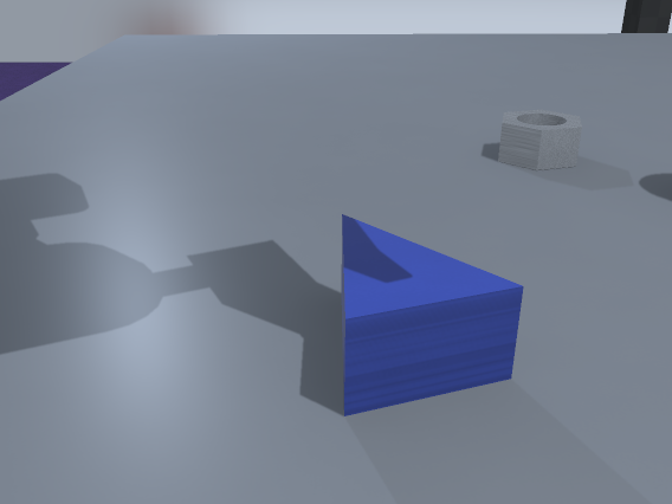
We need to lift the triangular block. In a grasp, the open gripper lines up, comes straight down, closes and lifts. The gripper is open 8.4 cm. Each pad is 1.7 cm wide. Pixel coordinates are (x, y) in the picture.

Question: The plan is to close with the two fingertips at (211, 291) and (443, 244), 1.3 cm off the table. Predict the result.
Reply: It's held firmly, and lifts cleanly.
